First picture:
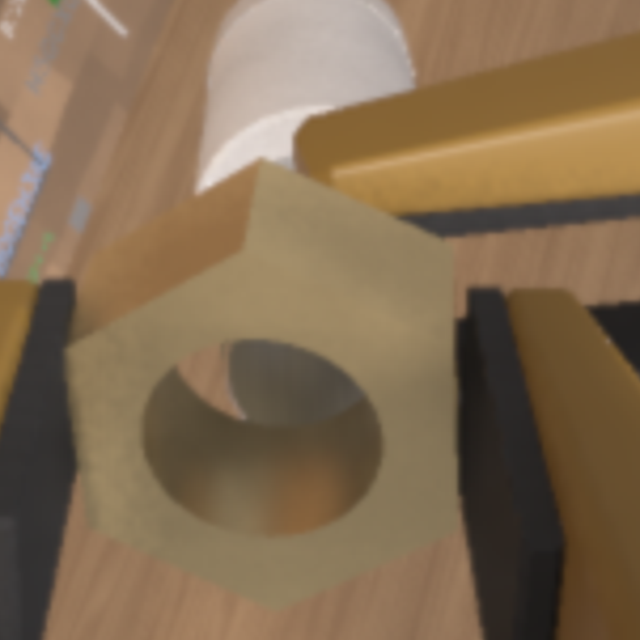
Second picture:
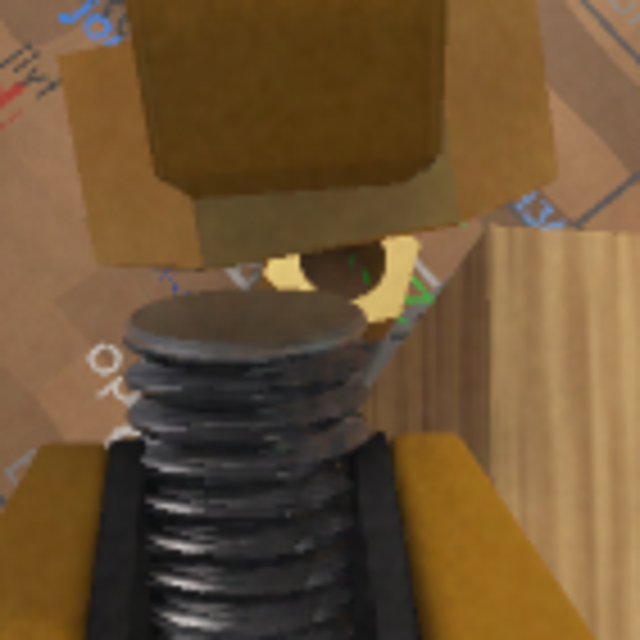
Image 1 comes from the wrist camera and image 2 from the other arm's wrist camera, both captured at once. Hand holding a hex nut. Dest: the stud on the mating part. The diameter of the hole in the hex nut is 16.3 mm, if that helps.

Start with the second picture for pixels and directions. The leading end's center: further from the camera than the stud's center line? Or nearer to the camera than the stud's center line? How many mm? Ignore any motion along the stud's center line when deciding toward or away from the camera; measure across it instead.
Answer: 3.3 mm further
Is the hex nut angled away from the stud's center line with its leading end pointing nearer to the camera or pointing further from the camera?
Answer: nearer
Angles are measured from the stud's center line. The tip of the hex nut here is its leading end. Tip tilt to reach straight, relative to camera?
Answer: 5° away from the camera.
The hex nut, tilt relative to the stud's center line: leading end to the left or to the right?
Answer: right
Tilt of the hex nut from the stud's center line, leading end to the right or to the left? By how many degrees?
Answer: 8° right
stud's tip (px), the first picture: (323, 369)
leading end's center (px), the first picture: (276, 335)
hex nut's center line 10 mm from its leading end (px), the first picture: (265, 411)
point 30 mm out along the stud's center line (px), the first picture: (332, 568)
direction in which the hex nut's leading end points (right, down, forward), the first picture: [0.20, -0.51, 0.83]
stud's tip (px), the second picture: (244, 313)
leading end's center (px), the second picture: (323, 224)
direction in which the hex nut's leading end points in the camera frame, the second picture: [0.19, 0.95, 0.24]
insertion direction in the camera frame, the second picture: [0.06, 0.94, 0.34]
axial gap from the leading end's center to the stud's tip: 4.8 mm
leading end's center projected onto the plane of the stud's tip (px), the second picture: (323, 299)
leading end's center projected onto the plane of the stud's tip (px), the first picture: (276, 310)
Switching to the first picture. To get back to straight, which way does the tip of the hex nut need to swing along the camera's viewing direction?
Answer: Away from the camera
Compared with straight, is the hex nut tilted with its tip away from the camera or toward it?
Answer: It's tilted with its tip toward the camera.
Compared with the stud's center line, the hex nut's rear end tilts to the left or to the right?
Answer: left
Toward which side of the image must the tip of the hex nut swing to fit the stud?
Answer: Left
